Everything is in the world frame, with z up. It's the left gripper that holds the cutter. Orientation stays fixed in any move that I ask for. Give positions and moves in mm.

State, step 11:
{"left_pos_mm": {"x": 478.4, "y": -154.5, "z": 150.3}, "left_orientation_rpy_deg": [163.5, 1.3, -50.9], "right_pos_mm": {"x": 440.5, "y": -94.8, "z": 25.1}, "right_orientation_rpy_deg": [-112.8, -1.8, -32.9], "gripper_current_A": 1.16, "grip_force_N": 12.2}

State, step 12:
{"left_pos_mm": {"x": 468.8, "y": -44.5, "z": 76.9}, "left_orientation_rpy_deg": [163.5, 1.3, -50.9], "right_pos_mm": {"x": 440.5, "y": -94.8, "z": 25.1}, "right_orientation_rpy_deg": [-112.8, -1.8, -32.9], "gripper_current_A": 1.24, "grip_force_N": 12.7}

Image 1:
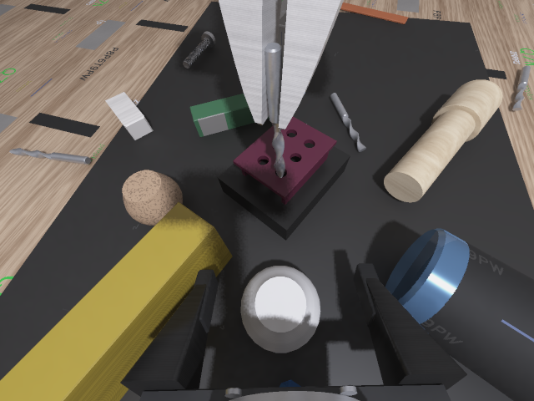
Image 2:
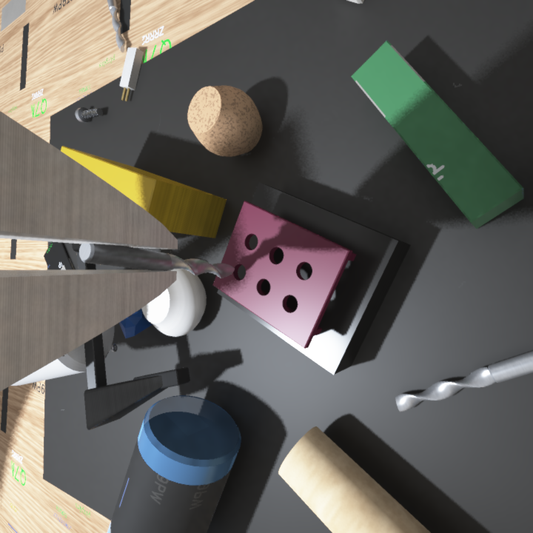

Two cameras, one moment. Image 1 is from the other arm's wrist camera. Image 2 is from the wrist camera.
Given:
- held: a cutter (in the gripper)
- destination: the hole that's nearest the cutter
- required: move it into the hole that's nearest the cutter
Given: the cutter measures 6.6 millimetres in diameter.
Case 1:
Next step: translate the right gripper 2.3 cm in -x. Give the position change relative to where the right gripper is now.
{"x": -23.0, "y": 0.0, "z": 0.0}
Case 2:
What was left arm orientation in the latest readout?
[163.5, 1.3, -50.9]
